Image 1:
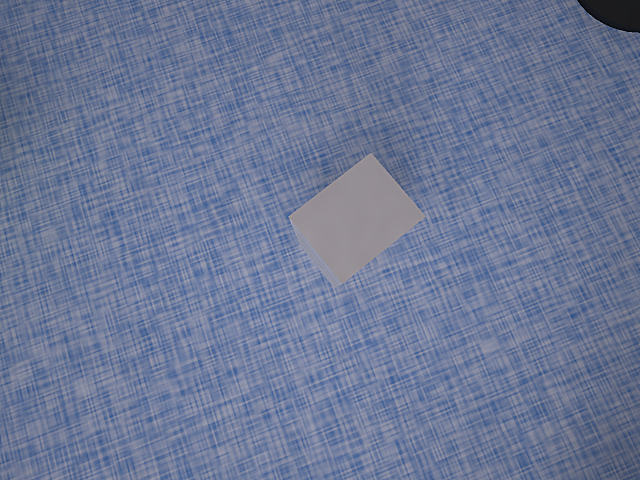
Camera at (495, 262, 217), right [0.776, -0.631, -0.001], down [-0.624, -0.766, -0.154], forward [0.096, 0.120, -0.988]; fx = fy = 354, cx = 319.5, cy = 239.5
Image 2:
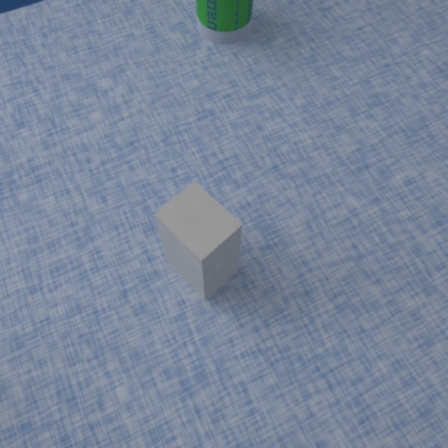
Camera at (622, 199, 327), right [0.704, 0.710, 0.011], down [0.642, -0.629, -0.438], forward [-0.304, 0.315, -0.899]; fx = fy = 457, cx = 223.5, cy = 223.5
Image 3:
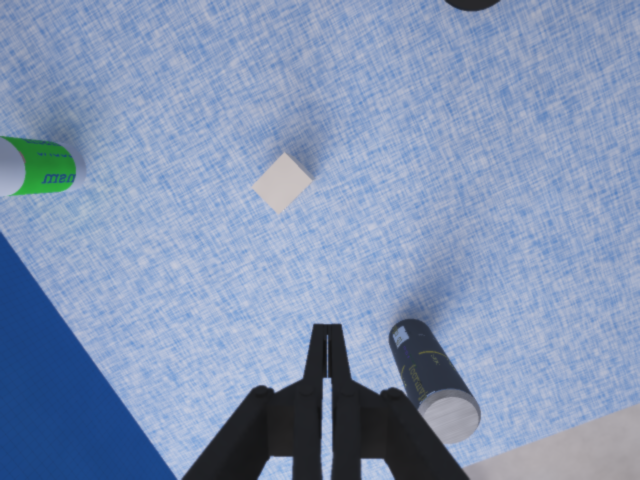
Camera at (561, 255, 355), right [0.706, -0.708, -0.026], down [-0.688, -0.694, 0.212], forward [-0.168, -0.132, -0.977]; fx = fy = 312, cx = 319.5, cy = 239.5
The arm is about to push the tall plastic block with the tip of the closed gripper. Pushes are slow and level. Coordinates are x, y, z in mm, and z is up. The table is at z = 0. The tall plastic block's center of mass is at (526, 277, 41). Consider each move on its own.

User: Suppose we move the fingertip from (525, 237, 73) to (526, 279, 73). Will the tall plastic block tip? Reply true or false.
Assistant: true

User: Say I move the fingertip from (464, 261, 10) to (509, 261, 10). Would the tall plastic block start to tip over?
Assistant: No.
